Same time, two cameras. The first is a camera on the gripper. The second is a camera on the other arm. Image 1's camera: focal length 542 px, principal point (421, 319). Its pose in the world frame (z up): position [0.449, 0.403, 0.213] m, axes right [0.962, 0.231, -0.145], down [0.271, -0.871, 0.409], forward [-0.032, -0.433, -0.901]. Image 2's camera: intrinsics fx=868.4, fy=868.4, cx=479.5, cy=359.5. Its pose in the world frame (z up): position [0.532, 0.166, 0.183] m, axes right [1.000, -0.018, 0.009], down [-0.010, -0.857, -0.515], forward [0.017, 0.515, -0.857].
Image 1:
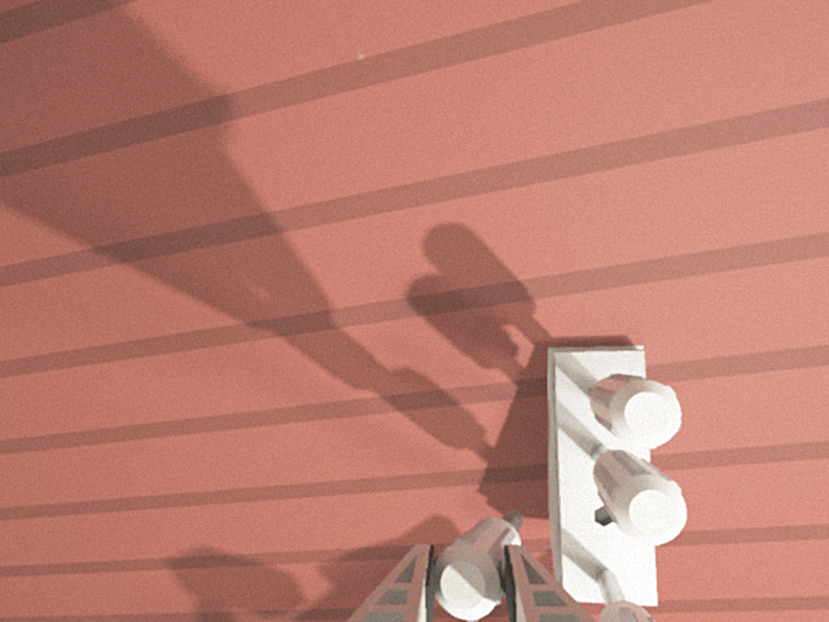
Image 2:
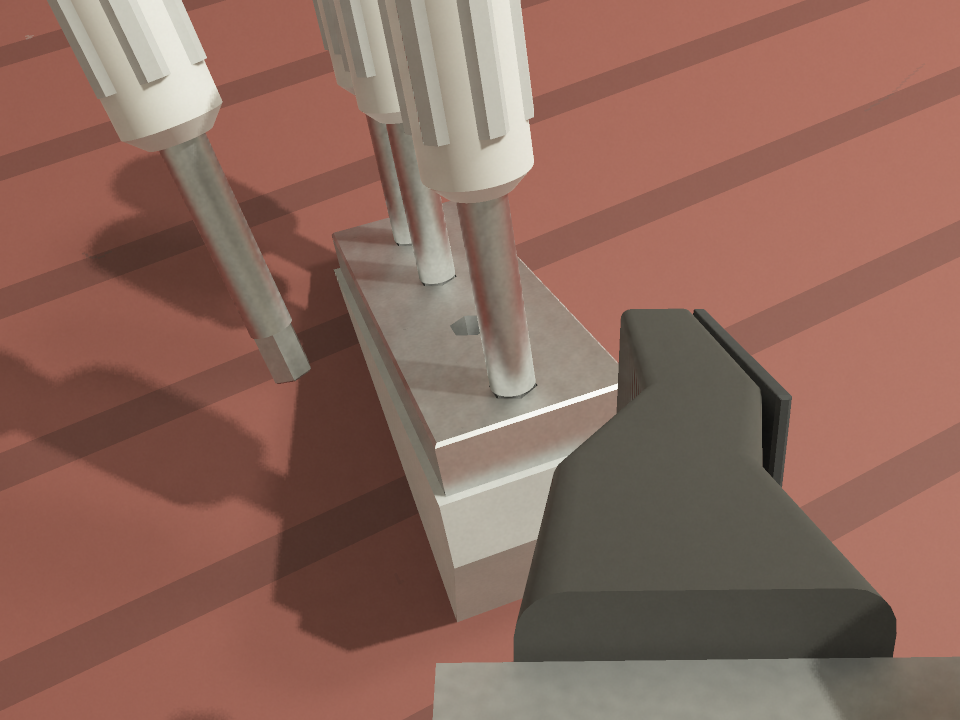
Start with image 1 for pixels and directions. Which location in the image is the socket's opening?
(603, 516)

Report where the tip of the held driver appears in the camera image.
(514, 519)

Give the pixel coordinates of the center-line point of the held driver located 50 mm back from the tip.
(493, 546)

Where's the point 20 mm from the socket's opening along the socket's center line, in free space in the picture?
(612, 532)

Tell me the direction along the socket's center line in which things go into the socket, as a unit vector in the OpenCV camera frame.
[0.17, 0.07, 0.98]

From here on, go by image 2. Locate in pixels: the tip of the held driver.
(293, 374)

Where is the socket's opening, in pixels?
(470, 325)

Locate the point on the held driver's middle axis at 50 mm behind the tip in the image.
(167, 111)

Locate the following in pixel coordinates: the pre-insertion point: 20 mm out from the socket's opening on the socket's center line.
(453, 231)

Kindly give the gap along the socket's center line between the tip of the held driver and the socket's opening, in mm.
2 mm

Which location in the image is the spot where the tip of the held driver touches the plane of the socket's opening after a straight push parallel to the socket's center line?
(296, 382)

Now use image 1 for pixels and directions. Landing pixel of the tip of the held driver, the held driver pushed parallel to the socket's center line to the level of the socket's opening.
(514, 517)

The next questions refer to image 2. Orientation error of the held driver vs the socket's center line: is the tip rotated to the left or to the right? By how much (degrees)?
right, 7.5°

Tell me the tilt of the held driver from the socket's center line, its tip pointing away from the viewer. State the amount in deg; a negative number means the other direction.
-5.5

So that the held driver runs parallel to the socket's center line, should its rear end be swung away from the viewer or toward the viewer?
toward

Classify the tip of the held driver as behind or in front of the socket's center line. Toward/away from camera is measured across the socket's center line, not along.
in front

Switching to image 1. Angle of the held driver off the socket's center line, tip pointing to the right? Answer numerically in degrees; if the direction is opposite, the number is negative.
5.4

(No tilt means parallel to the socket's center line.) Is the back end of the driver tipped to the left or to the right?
left
